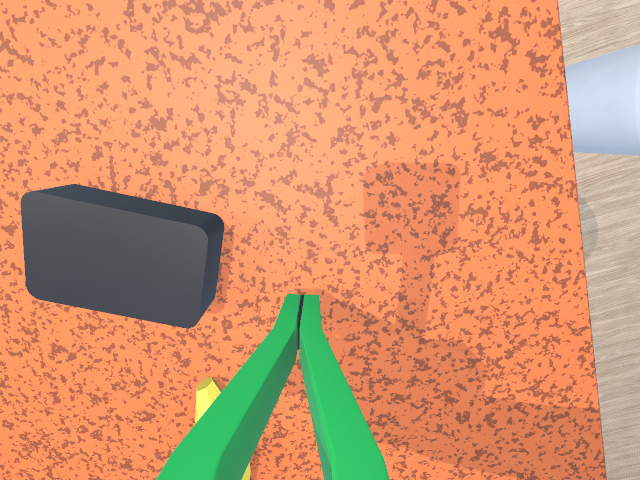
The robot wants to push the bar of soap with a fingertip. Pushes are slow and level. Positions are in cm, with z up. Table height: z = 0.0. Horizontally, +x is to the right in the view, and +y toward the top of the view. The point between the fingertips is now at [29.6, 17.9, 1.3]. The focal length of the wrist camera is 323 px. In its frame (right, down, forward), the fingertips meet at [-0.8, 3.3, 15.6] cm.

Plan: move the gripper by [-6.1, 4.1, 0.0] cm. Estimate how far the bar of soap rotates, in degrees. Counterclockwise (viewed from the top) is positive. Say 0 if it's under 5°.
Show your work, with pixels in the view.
The push goes from [302, 309] to [165, 226].
In the view, it goes mostly left.
The center of mass is at [129, 255].
The push's line passes above the center of mass.
Pushing left, above the center of mass, turns it counterclockwise.
Answer: 23
